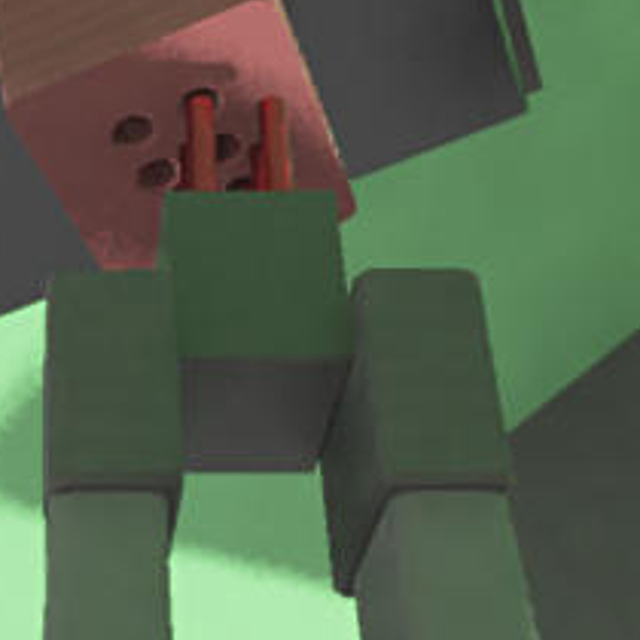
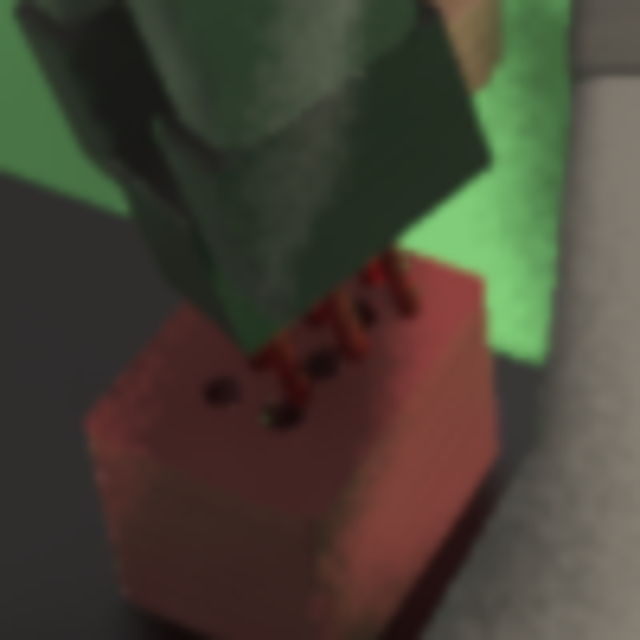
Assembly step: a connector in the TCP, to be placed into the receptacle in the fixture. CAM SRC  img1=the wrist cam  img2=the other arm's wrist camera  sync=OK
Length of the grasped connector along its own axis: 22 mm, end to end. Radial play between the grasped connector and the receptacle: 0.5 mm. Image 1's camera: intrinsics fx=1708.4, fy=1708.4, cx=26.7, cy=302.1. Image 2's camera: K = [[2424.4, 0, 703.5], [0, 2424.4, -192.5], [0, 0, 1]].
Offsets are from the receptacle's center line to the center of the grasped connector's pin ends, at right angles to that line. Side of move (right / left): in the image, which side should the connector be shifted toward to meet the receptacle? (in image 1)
Left
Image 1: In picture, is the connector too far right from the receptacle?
Yes
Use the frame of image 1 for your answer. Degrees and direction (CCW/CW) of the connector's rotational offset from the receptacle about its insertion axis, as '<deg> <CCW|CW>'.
23 CW
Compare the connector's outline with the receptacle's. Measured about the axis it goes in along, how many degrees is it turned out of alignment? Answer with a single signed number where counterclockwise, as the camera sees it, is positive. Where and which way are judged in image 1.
-23 degrees
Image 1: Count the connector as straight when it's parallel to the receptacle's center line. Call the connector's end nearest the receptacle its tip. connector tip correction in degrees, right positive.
-10
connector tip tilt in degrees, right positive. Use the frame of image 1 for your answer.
10
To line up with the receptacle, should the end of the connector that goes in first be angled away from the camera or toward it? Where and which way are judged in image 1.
away
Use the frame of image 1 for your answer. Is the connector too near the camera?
Yes
